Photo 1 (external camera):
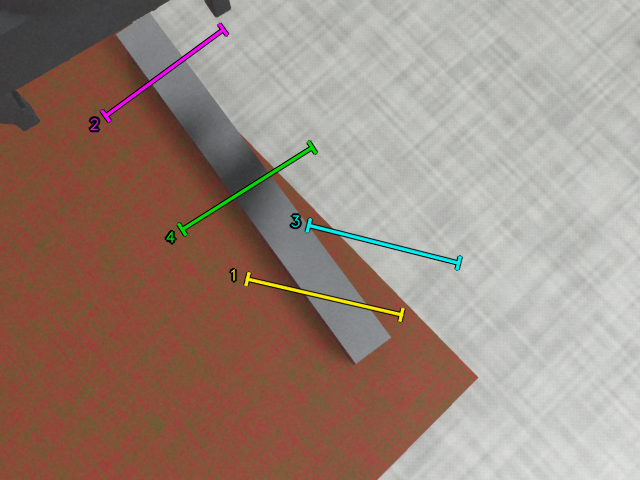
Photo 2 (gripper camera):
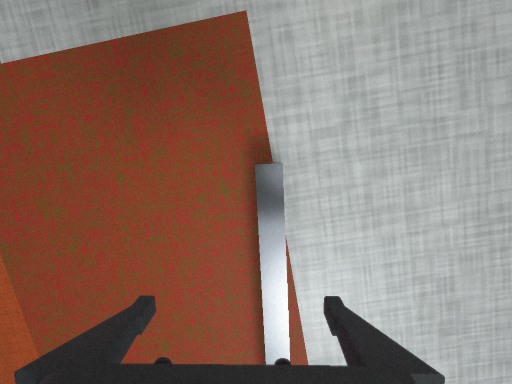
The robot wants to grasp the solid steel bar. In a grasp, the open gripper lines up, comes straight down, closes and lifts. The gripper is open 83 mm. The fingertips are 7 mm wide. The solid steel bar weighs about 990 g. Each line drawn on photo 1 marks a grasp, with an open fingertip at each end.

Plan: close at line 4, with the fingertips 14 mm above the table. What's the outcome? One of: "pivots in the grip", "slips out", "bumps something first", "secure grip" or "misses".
secure grip
